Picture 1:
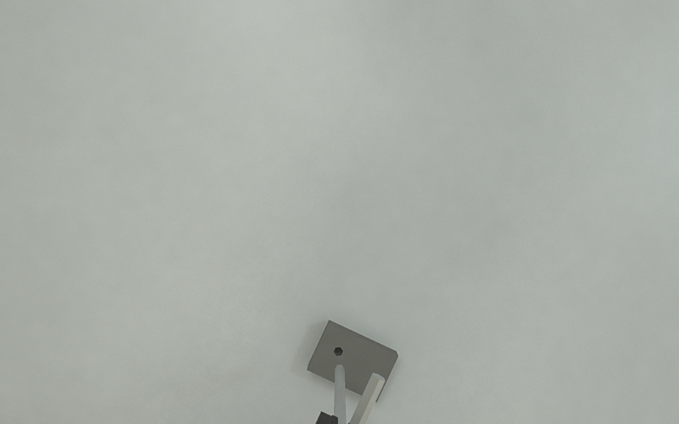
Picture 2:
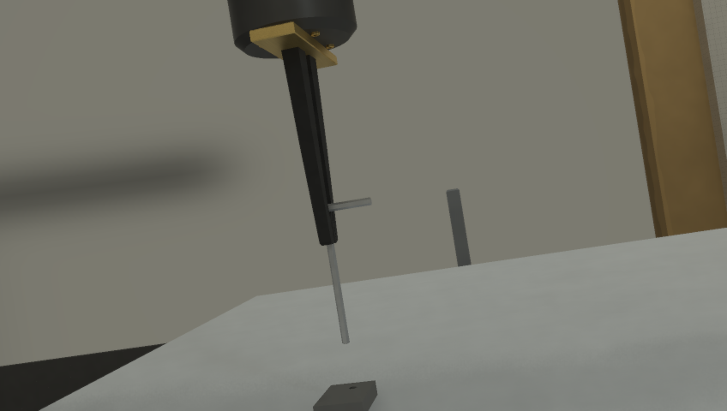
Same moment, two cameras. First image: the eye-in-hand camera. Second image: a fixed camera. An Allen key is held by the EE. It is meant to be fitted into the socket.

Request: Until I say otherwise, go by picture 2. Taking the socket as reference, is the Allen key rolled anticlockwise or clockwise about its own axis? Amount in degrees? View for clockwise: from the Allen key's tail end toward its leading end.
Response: Can't tell exactly from this view: somewhere between 19° clockwise and 9° anticlockwise. A closer look or another angle would help.
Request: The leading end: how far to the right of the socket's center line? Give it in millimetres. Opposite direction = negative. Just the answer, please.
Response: 0
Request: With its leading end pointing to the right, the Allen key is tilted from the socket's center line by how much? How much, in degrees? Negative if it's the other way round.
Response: 0
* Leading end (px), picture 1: (339, 368)
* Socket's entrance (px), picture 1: (338, 351)
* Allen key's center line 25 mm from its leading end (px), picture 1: (339, 389)
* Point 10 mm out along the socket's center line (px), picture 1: (338, 357)
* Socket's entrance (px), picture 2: (353, 387)
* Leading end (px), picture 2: (346, 343)
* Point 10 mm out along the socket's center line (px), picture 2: (350, 370)
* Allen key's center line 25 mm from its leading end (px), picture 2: (339, 300)
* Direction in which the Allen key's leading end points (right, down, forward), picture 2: [0.16, 0.99, 0.00]
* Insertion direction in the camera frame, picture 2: [0.16, 0.99, 0.00]
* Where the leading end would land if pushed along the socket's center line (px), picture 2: (353, 387)
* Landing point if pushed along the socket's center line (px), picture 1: (339, 351)
